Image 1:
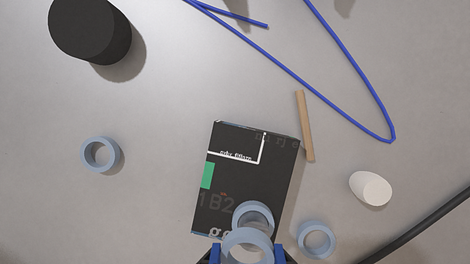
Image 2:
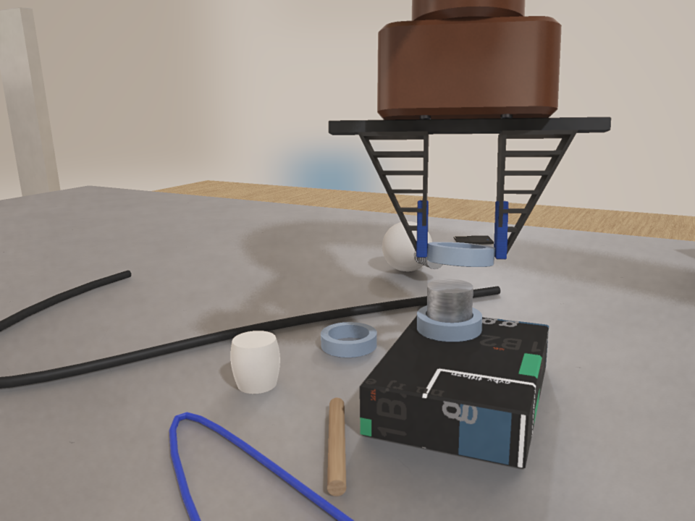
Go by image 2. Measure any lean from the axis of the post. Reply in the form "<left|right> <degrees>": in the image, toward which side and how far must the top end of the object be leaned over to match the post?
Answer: left 3
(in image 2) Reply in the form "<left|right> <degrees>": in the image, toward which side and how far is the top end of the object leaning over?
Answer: right 3
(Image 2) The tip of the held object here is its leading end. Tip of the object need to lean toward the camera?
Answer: No
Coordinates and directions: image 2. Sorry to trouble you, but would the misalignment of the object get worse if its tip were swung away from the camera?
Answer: No
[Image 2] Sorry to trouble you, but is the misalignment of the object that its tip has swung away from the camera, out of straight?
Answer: No
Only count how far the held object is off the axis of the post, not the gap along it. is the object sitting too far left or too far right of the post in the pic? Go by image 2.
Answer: too far right
